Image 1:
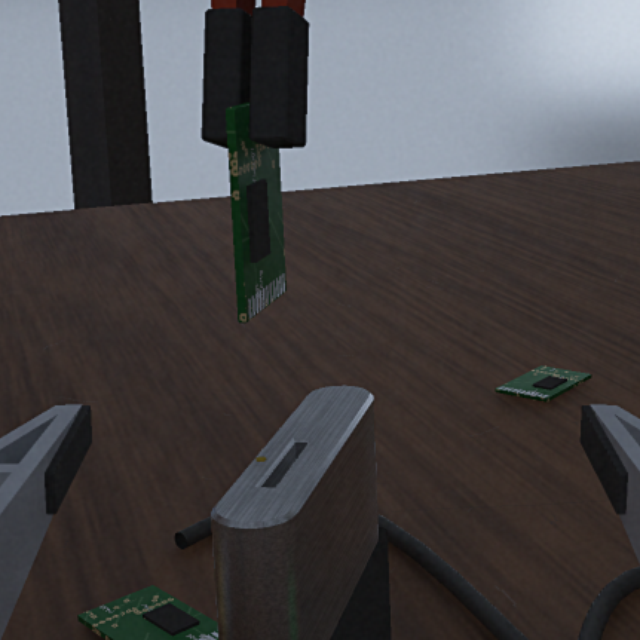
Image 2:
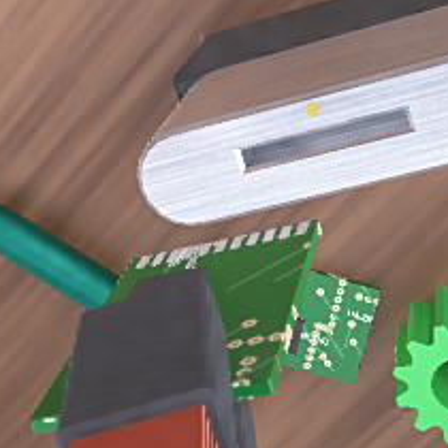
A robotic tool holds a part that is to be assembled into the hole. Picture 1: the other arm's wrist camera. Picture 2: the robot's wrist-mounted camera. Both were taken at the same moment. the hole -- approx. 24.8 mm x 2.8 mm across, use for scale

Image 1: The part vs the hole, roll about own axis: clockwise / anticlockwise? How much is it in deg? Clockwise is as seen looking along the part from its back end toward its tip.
clockwise, 1 degree
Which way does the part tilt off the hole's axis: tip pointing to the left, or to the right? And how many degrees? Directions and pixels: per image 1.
0 degrees
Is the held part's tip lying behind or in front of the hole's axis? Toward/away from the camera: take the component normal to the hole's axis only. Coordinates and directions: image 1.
in front
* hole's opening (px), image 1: (284, 461)
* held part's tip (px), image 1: (263, 306)
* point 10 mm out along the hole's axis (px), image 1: (282, 412)
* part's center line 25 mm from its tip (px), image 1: (256, 172)
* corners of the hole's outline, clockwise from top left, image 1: (295, 439), (308, 439), (273, 486), (258, 485)
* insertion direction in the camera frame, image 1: [0.04, 0.98, 0.17]
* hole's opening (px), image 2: (322, 140)
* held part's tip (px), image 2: (225, 244)
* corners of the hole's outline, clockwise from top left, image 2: (238, 152), (404, 109), (410, 128), (244, 169)
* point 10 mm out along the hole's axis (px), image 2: (314, 163)
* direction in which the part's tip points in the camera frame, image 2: [0.23, -0.32, 0.92]
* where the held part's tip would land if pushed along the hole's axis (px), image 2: (267, 154)
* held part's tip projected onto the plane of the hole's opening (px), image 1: (272, 477)
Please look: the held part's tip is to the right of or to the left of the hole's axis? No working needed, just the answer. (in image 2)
left
